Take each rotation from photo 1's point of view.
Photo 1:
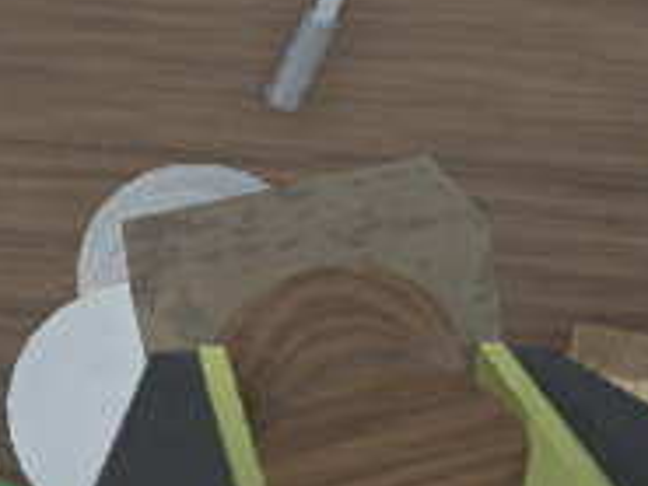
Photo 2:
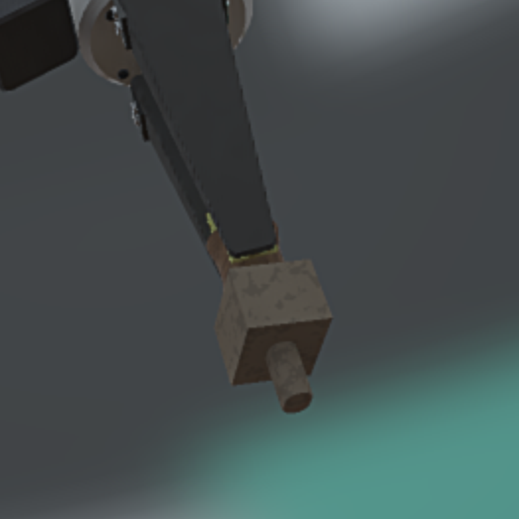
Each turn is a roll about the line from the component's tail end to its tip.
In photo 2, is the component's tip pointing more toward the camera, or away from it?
Toward
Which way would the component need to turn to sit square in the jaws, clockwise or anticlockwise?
Clockwise
